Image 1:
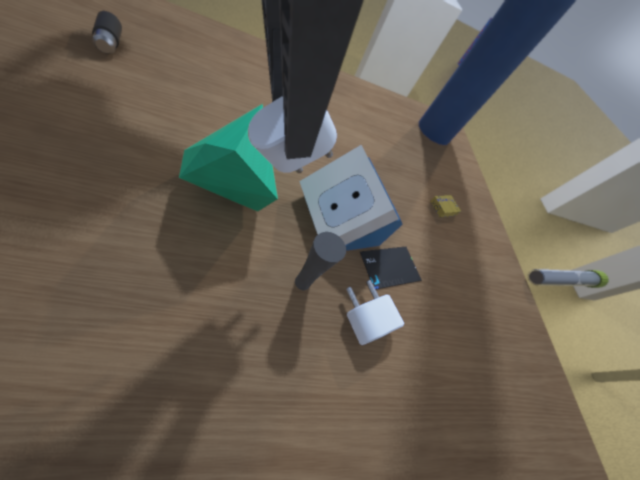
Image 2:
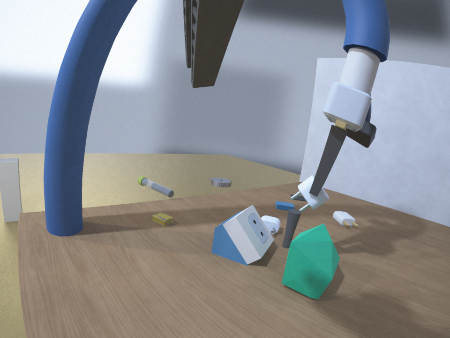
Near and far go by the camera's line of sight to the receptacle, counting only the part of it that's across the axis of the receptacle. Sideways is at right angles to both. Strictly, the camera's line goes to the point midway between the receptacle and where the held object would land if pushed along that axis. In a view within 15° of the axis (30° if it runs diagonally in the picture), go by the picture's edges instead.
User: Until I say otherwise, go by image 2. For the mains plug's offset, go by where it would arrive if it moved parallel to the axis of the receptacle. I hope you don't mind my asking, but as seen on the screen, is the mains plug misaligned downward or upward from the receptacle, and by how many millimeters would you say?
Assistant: Upward, 2.5 mm
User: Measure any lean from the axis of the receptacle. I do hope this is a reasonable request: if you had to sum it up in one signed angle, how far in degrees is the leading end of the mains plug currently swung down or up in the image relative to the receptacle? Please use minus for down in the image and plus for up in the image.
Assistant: -5°
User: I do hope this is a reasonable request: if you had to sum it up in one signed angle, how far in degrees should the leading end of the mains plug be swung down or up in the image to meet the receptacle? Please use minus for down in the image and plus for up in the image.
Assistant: +5°
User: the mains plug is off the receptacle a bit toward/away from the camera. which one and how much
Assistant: away, 2.9 mm
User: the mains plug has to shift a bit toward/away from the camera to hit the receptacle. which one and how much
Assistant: toward, 2.9 mm
